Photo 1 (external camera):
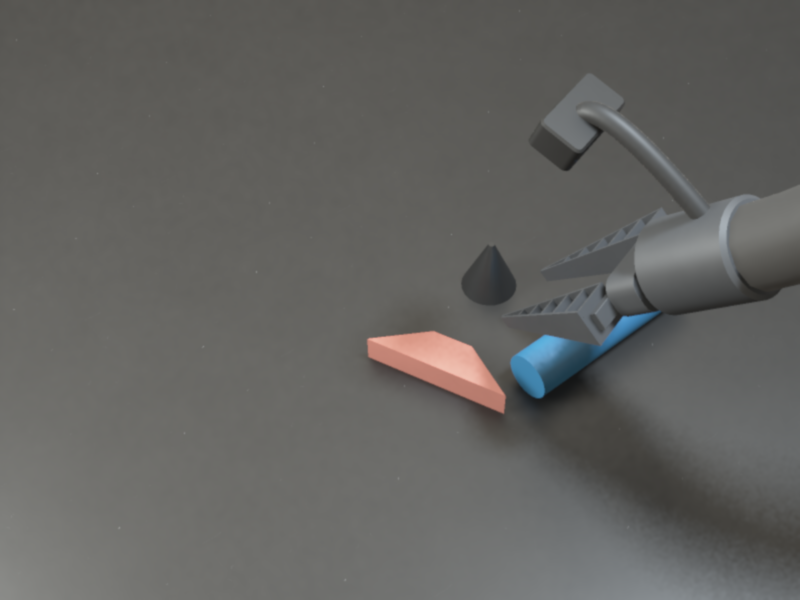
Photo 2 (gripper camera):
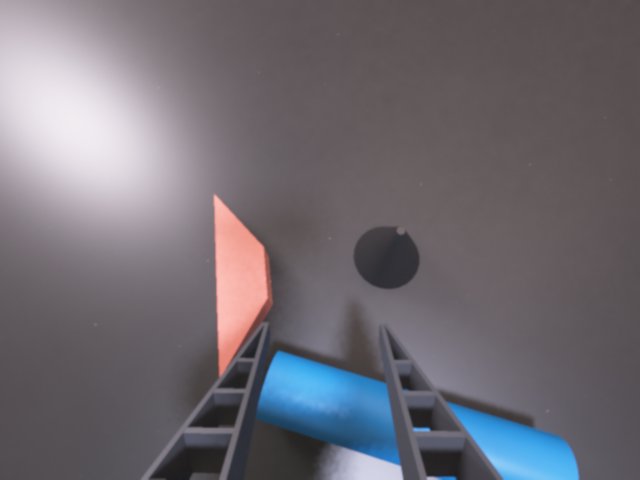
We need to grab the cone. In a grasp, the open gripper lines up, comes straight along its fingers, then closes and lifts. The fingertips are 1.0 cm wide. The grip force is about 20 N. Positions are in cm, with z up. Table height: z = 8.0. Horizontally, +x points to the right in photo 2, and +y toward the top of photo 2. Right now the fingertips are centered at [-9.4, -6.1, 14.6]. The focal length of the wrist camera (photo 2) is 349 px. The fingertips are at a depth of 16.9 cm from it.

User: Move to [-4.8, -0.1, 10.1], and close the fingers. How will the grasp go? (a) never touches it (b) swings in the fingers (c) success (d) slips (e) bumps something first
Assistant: c
